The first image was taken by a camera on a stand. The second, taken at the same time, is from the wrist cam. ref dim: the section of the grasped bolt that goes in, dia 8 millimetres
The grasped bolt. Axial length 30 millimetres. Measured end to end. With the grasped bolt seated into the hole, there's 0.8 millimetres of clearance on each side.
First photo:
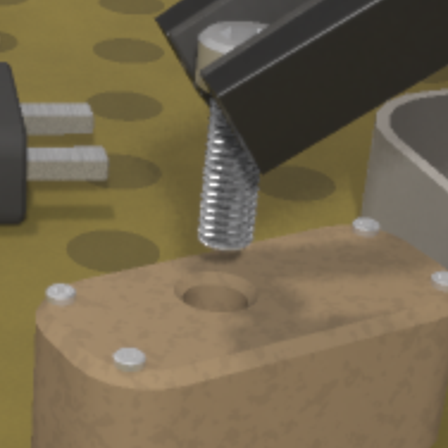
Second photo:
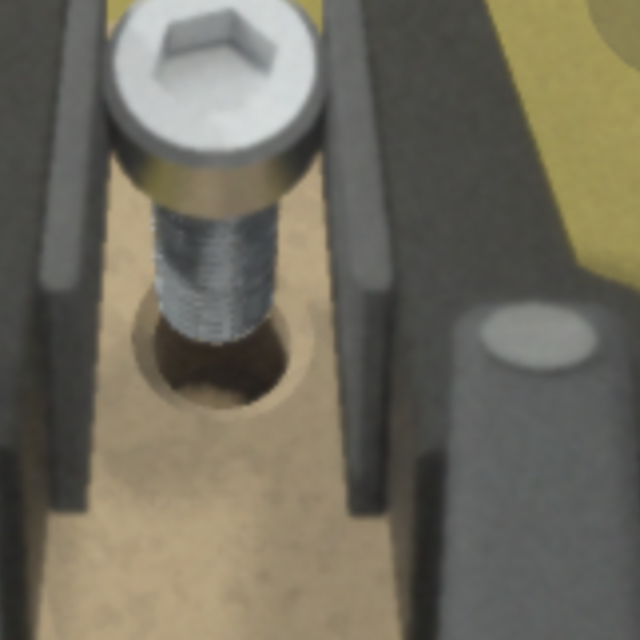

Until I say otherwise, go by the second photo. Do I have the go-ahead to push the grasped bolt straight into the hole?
Yes. It's lined up and straight, so guide it straight in.
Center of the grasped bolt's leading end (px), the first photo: [225, 239]
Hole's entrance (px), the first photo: [216, 291]
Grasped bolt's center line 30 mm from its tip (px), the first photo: [245, 36]
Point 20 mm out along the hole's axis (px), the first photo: [229, 164]
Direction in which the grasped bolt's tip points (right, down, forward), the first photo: [-0.05, 0.86, 0.51]
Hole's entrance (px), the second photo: [222, 336]
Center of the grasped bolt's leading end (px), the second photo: [215, 289]
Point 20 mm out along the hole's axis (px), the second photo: [222, 207]
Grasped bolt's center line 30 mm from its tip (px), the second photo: [214, 64]
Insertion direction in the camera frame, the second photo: [0.10, 0.47, 0.88]
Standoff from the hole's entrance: 8.6 mm
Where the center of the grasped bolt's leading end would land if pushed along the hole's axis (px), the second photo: [215, 341]
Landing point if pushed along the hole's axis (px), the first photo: [219, 292]
